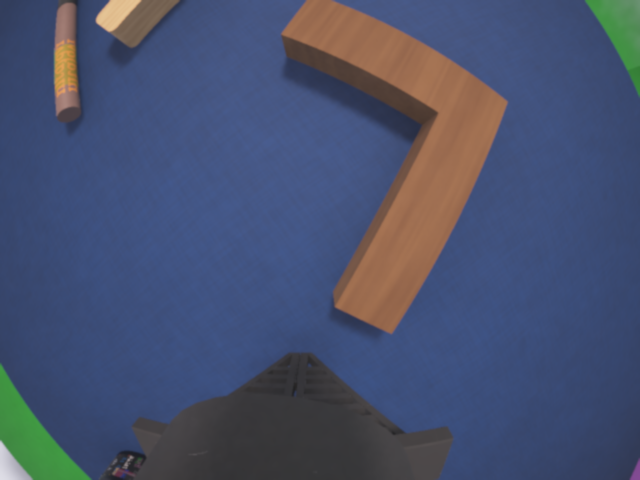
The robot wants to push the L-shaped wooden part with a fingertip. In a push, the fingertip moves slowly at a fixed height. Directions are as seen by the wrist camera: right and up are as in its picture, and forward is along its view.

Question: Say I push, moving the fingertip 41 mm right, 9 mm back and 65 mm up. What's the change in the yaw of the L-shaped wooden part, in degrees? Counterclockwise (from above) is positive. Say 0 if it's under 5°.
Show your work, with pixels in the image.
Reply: The push goes from (300, 356) to (397, 212).
In the image, it goes mostly up.
The center of mass is at (406, 137).
The push's line passes right of the center of mass.
Pushing up, right of the center of mass, turns it counterclockwise.
Answer: 12
